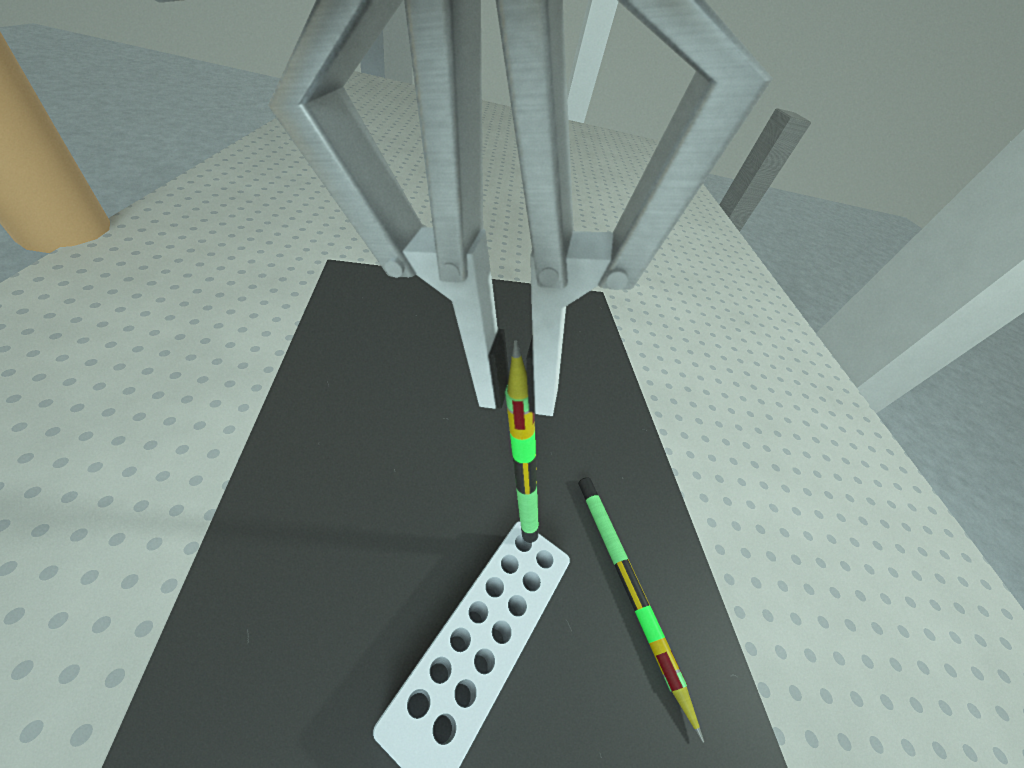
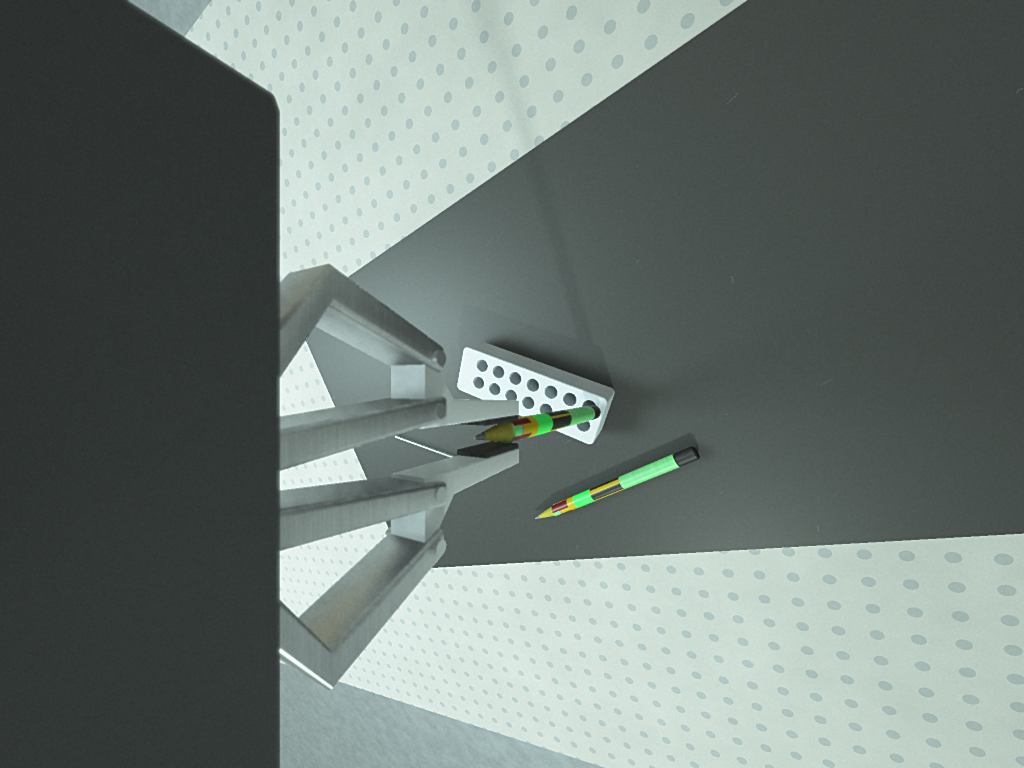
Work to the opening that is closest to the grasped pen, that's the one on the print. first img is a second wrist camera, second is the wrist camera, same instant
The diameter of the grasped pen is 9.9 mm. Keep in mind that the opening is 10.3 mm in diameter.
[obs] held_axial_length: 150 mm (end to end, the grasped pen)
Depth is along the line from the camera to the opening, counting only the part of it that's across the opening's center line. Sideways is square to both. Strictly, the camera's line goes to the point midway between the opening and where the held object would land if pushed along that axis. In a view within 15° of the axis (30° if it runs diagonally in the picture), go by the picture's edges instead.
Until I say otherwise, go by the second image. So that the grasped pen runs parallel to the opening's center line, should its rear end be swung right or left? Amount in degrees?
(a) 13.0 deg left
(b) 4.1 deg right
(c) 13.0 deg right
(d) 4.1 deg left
b

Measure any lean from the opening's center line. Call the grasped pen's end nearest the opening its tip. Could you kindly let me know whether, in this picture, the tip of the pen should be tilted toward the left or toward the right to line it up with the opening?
The tip should be tilted toward the left.

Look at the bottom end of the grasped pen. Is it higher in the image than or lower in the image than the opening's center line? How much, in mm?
lower, 2 mm

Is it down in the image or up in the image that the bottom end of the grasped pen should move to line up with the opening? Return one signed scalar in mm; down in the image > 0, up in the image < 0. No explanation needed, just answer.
-2

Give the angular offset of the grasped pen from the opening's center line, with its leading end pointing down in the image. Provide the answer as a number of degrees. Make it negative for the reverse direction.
14.2

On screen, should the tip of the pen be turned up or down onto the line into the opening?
up

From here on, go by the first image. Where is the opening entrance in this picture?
[523, 542]

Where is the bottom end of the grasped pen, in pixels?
[530, 535]

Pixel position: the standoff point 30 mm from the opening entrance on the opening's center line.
[535, 522]

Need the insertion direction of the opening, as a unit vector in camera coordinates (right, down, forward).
[-0.17, 0.66, 0.73]

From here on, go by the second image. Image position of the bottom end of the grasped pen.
[594, 412]

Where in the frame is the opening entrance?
[589, 406]

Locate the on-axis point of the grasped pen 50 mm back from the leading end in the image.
[569, 417]

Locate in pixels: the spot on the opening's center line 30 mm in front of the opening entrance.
[577, 421]

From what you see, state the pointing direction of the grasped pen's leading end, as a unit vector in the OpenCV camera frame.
[0.50, 0.00, 0.87]

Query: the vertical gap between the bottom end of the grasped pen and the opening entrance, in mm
4 mm

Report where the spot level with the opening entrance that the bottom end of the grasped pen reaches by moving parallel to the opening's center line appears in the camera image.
[595, 410]

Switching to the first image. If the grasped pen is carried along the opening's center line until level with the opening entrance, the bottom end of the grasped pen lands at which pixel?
[528, 537]
